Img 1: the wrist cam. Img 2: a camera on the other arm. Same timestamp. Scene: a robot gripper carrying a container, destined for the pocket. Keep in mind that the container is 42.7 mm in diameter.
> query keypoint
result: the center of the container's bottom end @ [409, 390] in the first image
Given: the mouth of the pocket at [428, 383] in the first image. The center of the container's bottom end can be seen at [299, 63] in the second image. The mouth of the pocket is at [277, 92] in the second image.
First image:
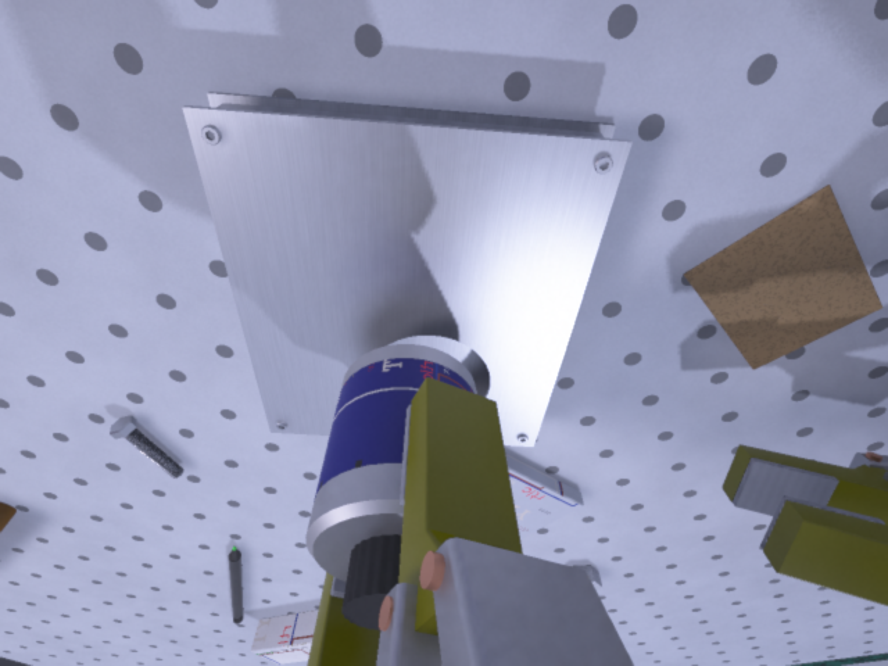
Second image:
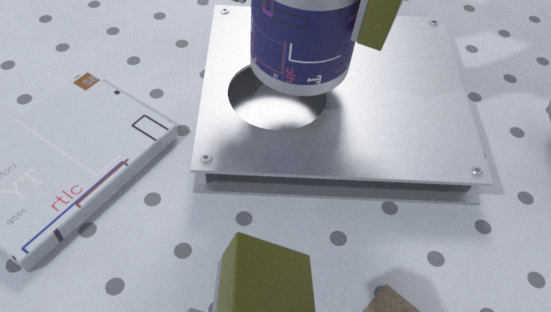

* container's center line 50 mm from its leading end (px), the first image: [397, 542]
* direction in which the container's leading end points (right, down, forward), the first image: [0.00, -0.64, 0.77]
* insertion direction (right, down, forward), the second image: [-0.06, 0.61, 0.79]
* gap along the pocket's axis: 12 mm
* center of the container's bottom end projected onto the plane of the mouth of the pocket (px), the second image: [296, 83]
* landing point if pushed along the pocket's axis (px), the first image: [412, 364]

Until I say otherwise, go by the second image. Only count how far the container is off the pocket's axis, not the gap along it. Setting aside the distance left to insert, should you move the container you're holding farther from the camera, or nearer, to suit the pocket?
Nearer

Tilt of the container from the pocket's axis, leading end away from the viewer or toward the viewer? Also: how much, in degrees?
away, 1 degree

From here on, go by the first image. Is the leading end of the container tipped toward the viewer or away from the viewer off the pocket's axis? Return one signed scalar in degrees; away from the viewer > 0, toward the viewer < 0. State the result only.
0

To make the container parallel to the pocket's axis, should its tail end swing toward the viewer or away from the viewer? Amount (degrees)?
0 degrees

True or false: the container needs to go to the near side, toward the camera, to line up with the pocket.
False
